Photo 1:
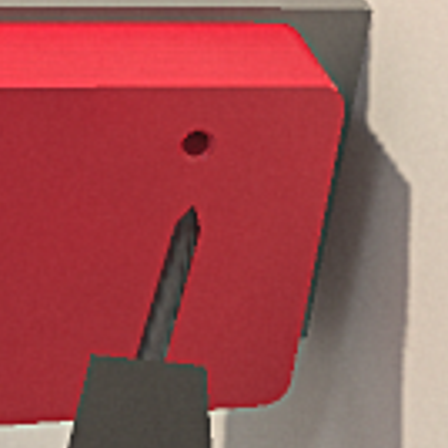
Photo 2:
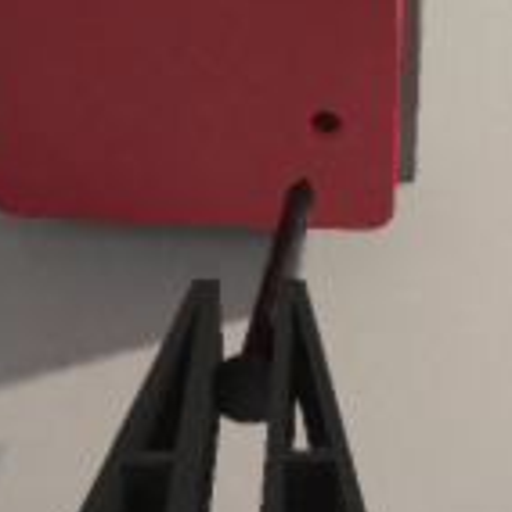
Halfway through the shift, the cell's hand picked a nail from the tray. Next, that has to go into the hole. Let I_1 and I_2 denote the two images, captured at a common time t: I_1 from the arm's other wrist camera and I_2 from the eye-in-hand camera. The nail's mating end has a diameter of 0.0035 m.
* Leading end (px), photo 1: (193, 207)
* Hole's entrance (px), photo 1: (197, 146)
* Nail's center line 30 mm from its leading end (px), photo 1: (155, 342)
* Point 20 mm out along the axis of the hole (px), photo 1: (234, 224)
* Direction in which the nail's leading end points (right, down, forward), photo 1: [0.06, -0.55, 0.83]
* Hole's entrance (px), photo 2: (324, 125)
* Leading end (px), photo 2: (305, 178)
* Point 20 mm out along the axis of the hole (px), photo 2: (312, 235)
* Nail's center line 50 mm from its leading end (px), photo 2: (251, 378)
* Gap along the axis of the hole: 13.7 mm
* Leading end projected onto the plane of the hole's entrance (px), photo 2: (313, 105)
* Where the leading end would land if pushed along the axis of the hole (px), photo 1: (169, 155)

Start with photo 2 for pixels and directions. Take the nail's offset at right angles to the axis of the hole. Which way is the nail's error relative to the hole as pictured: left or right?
Left

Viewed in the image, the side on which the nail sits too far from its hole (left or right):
Left

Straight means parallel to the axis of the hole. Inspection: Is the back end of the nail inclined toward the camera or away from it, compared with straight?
The back end is inclined 23° toward the camera.

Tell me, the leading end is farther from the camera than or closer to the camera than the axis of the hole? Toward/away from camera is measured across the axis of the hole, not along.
Closer

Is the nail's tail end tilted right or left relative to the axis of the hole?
Left

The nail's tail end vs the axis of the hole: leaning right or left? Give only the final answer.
Left
